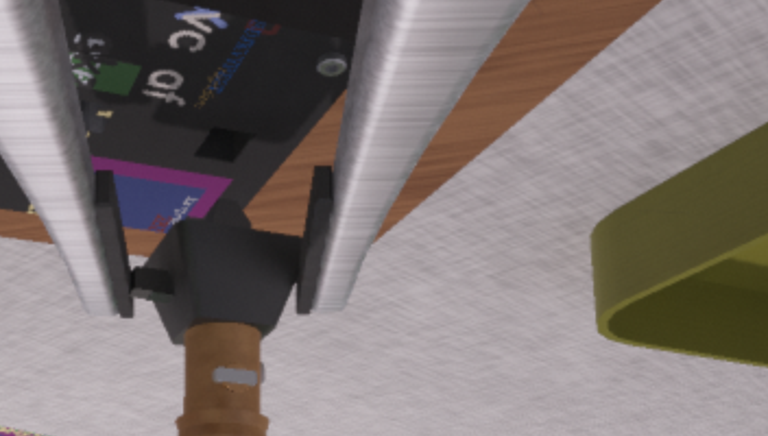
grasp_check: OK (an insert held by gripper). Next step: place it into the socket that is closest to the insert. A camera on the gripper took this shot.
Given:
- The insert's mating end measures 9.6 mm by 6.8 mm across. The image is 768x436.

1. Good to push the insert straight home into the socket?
Yes. It's lined up and straight, so slide it straight in.
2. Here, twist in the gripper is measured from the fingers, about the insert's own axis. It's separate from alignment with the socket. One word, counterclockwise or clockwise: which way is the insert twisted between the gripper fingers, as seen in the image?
clockwise
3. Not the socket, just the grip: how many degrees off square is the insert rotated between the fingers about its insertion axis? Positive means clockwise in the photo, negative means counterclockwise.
20.1°
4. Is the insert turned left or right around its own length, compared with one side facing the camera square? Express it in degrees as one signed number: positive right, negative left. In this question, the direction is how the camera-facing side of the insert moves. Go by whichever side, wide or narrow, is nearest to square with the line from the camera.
20.2
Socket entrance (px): (223, 145)
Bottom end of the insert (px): (222, 204)
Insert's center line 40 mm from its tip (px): (222, 432)
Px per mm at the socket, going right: 5.8
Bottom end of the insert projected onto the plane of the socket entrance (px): (222, 145)
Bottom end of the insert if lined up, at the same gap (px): (223, 205)
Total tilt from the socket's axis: 0.2°
